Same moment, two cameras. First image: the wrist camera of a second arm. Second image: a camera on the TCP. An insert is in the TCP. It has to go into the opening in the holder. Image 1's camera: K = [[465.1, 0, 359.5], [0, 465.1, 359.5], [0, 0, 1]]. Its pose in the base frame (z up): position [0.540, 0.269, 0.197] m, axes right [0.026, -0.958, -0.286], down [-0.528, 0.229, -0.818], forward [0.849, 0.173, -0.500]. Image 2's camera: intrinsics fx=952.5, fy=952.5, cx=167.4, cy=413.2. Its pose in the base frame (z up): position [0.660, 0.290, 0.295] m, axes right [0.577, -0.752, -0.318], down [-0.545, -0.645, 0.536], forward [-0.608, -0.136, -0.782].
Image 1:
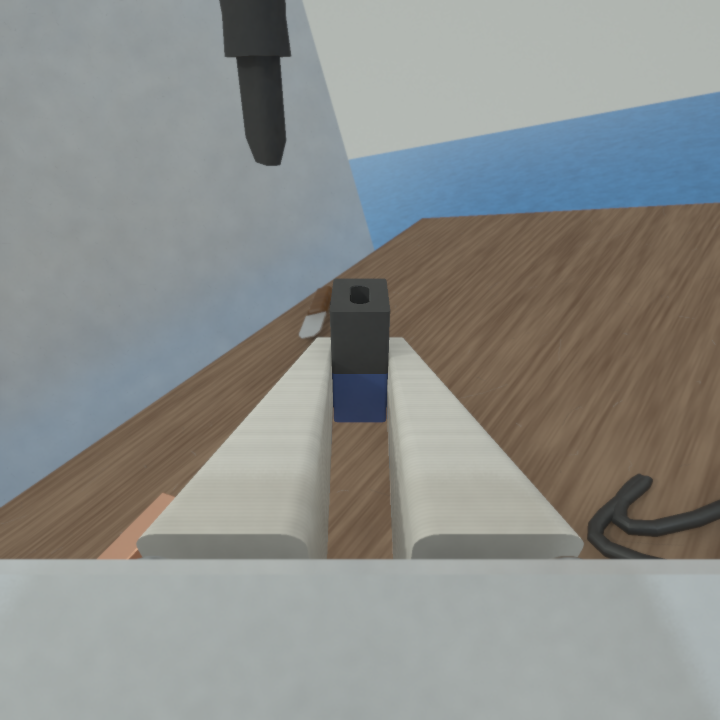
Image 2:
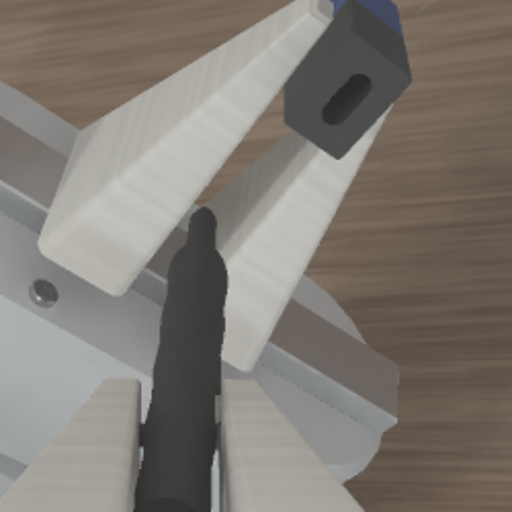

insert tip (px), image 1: [267, 163]
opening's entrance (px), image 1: [360, 293]
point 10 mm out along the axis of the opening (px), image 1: [360, 240]
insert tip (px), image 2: [204, 224]
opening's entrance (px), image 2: [346, 100]
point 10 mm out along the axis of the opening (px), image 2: [349, 137]
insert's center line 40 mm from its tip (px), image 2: [176, 468]
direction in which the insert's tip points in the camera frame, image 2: [0.09, -0.70, 0.71]
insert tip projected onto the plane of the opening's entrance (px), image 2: [215, 126]
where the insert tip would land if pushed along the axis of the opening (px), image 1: [284, 329]
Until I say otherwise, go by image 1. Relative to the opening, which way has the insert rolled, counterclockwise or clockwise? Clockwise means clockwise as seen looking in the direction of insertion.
counterclockwise
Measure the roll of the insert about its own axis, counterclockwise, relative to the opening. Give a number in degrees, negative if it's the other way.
+34.1
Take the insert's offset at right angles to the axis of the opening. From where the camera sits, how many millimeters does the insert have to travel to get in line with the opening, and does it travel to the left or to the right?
13 mm, to the right
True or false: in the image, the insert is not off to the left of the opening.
False
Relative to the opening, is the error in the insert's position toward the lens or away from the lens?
Toward the lens
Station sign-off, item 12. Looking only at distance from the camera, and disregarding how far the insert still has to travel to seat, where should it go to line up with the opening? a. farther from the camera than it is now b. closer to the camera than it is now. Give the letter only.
a
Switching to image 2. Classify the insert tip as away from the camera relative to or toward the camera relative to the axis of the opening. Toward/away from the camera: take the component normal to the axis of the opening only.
away
